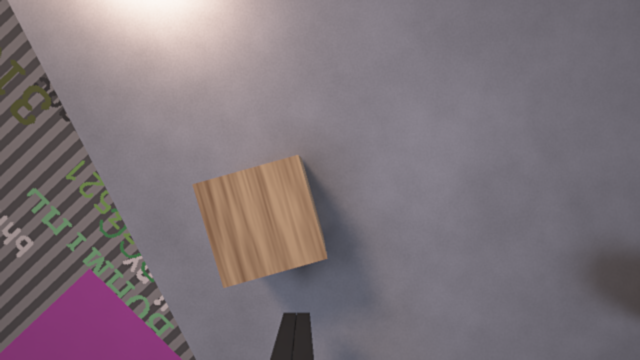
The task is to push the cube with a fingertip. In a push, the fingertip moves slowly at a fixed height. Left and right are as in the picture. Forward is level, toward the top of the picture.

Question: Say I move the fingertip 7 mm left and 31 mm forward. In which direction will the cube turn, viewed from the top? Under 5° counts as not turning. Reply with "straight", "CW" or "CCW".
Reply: straight
